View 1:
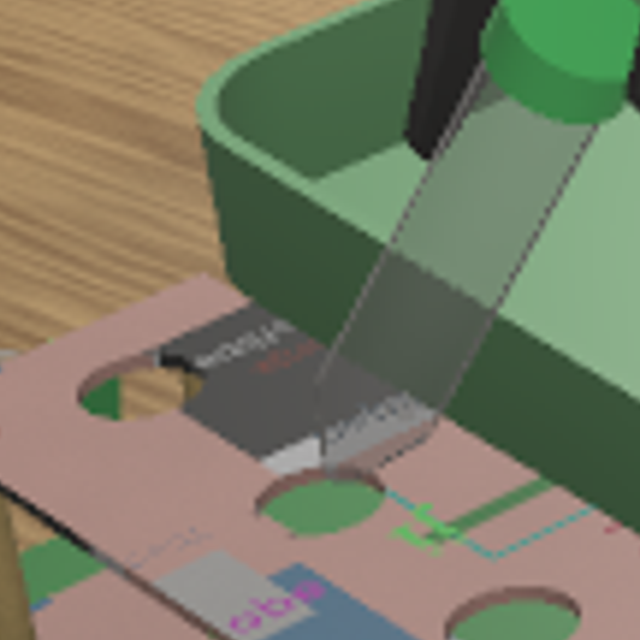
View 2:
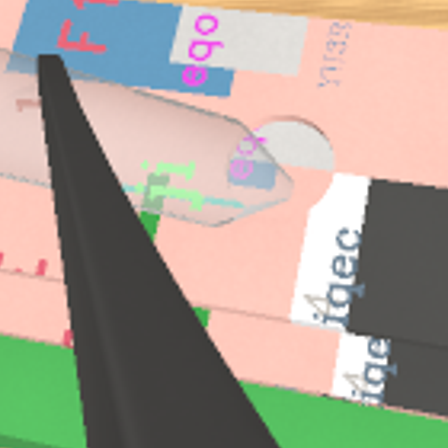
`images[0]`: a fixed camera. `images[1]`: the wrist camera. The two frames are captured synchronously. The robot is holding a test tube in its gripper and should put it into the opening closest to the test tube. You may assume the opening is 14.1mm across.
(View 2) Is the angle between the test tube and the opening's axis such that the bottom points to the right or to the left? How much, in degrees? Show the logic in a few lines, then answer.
Bottom at (283, 188)
30 mm back along its center line: (109, 141)
If it were straight, that would be at (234, 81)
The difference has a component of 140.4 px to the left
At about 8.85 px/mm, that's 140.4 / 8.85 = 15.9 mm
Its rear end leans asin(15.9 / 30) = 32° that way, so its bottom points to the right
Answer: right, 32°
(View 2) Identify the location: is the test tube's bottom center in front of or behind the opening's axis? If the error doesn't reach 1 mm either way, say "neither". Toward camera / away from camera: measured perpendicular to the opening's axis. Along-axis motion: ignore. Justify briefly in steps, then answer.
View 2: bottom at (283, 188), opening at (280, 165)
View 1: bottom at (337, 474), opening at (319, 500)
Let g be the gap along the axis, d the offset away from view 2's camera, and s the offset to the right in view 2
s ≈ -0.8 mm
In view 2 it looks -2.8 mm out along the axis: 0.43 g + 0.9 d = -2.8
In view 1 it looks 2.4 mm out along the axis: 0.86 g - 0.46 d + 0.23 s = 2.4
Solving: g = 1.1 mm, d = -3.6 mm
Answer: in front
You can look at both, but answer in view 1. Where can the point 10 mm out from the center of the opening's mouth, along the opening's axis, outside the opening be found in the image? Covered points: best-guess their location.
(305, 420)
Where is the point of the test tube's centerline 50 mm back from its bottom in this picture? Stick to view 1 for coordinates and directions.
(506, 159)
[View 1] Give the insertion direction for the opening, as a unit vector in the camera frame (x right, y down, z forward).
[0.07, 0.84, 0.53]
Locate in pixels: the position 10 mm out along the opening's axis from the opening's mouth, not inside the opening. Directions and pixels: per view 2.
(265, 132)
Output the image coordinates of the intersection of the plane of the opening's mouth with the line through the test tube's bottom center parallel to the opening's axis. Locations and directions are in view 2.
(285, 191)
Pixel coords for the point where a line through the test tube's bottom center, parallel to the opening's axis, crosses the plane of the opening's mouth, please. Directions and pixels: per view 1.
(338, 483)
